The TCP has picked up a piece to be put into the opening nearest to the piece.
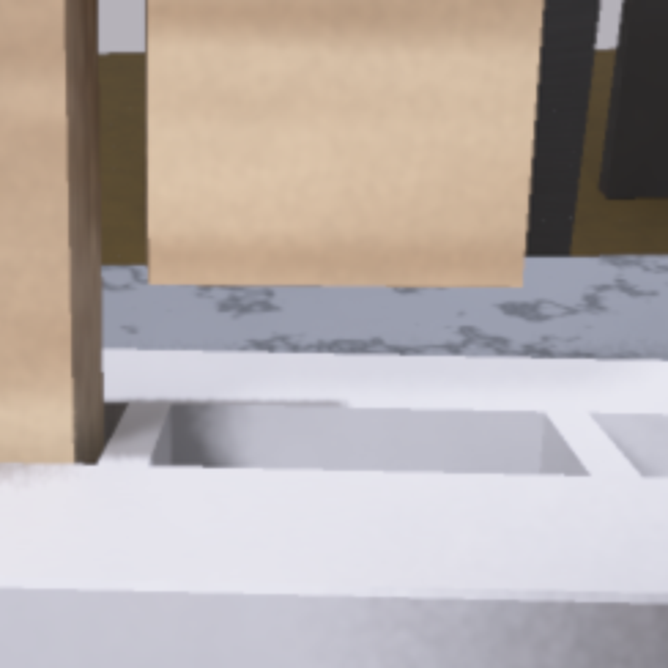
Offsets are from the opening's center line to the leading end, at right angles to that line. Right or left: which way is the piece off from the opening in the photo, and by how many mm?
Left, 2.5 mm

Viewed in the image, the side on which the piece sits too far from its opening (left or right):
Left

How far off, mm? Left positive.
2.5 mm

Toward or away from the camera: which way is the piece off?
Away from the camera

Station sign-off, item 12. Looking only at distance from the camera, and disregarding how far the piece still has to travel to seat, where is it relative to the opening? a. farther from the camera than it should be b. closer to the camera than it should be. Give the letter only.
a

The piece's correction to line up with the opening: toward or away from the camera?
Toward
